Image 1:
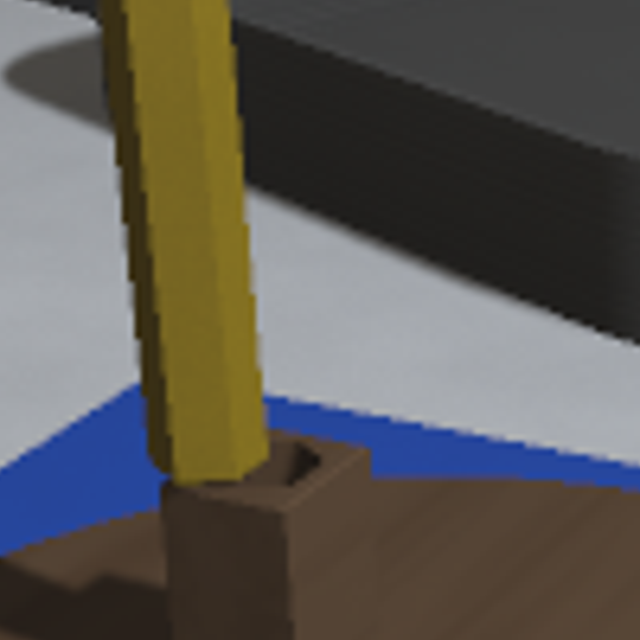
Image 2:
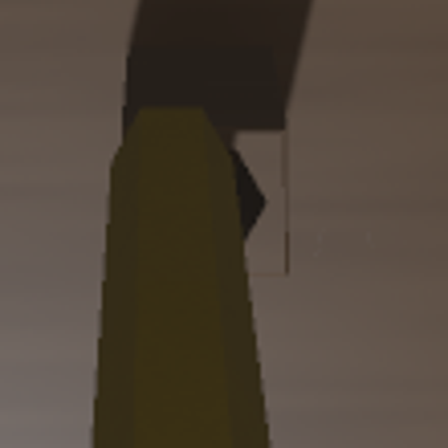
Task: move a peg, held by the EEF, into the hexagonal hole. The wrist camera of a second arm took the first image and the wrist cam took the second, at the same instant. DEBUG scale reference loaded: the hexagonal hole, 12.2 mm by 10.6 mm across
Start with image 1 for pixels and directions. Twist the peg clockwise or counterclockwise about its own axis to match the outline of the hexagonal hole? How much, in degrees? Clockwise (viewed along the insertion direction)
0 deg

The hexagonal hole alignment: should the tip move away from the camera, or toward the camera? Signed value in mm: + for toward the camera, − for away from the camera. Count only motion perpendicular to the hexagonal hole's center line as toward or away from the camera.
0
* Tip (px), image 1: (209, 465)
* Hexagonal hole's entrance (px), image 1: (265, 463)
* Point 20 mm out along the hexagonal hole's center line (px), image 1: (250, 275)
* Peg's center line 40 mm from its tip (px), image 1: (170, 72)
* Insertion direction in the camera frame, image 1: [0.02, 0.89, 0.46]
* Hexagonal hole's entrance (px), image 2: (205, 202)
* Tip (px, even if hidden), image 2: (171, 158)
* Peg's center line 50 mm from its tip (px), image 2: (180, 419)
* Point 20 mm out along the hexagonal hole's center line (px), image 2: (210, 296)
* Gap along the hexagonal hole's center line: 0 mm
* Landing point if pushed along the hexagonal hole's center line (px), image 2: (171, 157)
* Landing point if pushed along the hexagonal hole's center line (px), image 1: (210, 468)

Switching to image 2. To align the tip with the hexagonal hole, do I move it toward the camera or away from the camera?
Away

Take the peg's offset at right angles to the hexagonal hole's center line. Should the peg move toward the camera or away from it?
away
